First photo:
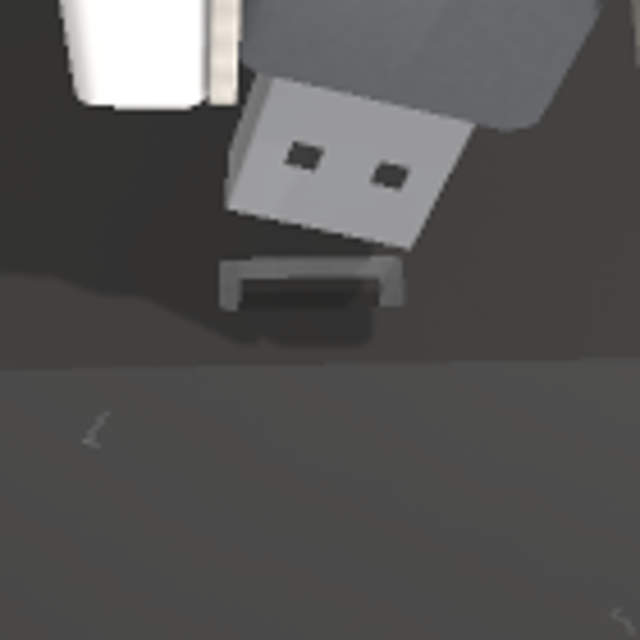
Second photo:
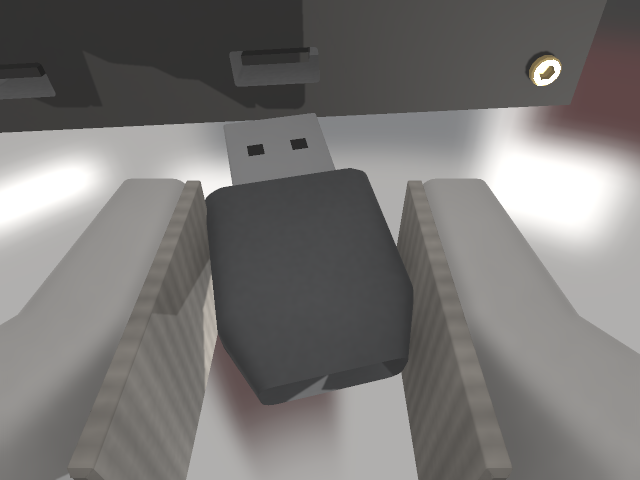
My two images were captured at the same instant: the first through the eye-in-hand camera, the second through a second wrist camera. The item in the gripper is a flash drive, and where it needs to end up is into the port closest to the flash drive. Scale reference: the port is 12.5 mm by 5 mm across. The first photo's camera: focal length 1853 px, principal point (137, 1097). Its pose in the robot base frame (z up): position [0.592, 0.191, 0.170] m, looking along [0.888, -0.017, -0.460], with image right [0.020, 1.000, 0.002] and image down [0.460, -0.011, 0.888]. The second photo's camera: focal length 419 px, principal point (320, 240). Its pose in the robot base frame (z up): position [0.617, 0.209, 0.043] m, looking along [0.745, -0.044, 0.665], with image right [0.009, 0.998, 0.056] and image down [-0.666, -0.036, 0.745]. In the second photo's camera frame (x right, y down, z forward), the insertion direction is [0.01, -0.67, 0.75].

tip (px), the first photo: (320, 201)
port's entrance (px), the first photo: (311, 283)
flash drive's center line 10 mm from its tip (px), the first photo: (373, 78)
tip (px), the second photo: (271, 131)
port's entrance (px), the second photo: (275, 67)
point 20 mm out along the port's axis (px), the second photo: (258, 134)
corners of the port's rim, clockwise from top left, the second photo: (228, 51), (317, 46), (319, 82), (235, 86)
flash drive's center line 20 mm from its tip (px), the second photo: (302, 253)
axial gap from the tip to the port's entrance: 0.98 cm
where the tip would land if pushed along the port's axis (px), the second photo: (277, 100)
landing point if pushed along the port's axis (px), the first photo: (310, 332)
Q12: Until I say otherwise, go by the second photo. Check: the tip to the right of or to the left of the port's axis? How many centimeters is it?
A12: right, 0.13 cm
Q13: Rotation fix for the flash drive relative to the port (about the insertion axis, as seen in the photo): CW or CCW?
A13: CCW
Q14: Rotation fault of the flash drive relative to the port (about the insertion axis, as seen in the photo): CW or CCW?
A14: CW
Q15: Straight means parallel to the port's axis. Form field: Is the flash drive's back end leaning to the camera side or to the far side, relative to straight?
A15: The back end leans 9° to the far side.
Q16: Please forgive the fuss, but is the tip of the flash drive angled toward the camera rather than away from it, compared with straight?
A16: Yes
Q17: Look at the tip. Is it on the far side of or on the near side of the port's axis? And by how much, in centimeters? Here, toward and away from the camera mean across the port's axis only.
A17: far side, 0.46 cm
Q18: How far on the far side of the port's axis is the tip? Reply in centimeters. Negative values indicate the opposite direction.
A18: 0.46
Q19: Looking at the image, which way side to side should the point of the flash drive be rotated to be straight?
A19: Right
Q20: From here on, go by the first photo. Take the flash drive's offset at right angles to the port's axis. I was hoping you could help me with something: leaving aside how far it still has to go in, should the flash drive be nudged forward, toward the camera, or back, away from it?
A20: back
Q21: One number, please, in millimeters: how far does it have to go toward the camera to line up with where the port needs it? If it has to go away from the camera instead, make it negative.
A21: -4.8 mm
